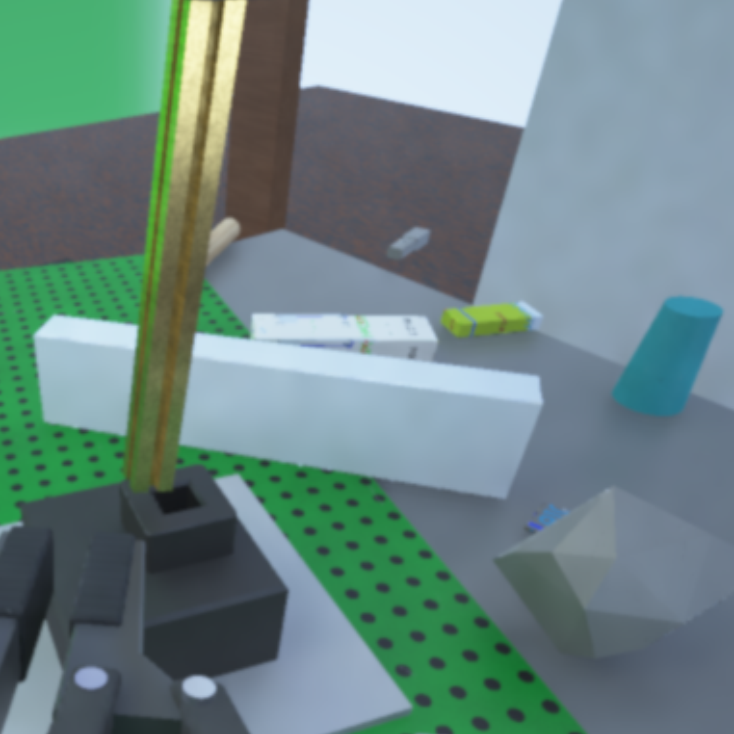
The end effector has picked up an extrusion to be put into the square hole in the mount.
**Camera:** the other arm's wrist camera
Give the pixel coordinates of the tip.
[146, 481]
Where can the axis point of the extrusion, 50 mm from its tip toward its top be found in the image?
[172, 276]
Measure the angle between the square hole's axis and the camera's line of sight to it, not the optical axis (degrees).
53°
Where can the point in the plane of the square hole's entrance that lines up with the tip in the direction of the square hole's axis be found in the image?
[147, 503]
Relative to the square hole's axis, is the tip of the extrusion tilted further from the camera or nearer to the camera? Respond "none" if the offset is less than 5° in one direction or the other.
nearer
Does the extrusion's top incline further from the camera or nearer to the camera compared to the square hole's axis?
further
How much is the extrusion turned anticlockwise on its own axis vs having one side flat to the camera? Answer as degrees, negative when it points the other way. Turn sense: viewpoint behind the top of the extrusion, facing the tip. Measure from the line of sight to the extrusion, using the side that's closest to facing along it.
+22
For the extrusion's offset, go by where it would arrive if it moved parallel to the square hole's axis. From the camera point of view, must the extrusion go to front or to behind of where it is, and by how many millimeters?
To behind, 2.7 mm
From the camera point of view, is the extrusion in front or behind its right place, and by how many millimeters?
In front, 2.7 mm
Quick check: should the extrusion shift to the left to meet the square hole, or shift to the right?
It should shift to the right.
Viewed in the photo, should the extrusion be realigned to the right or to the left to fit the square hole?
Right
